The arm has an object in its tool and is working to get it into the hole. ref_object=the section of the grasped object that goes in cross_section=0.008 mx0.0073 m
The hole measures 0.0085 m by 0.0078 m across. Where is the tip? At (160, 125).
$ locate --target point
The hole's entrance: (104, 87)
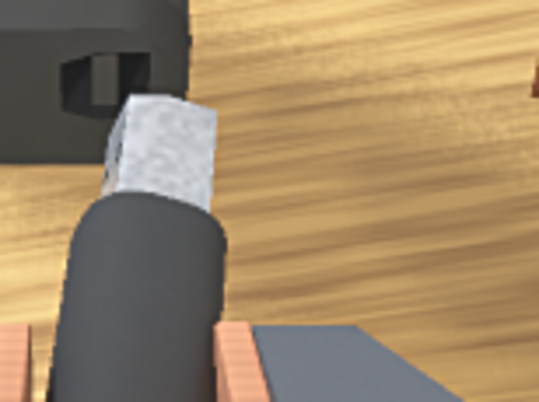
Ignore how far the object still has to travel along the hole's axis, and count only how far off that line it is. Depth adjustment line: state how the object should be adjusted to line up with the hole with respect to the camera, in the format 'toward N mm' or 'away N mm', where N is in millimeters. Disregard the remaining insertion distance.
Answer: toward 1 mm
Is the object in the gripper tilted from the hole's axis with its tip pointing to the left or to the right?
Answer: Right
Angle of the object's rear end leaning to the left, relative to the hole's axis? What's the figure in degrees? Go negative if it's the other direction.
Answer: 7.0
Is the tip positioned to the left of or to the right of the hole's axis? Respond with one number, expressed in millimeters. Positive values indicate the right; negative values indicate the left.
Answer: 5
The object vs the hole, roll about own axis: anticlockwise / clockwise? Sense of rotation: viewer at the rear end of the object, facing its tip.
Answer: Clockwise
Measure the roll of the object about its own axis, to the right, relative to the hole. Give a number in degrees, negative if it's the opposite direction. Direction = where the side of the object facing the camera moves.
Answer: 17.3
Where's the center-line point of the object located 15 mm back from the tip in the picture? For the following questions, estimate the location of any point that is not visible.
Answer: (144, 269)
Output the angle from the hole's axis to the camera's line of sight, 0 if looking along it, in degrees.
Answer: 46.7
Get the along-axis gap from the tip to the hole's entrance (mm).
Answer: 4
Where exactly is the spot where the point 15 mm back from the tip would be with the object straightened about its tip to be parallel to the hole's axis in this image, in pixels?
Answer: (167, 269)
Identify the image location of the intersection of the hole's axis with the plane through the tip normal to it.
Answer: (105, 122)
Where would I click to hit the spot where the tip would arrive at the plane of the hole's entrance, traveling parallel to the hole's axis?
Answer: (158, 90)
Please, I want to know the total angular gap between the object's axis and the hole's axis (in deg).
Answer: 7.0
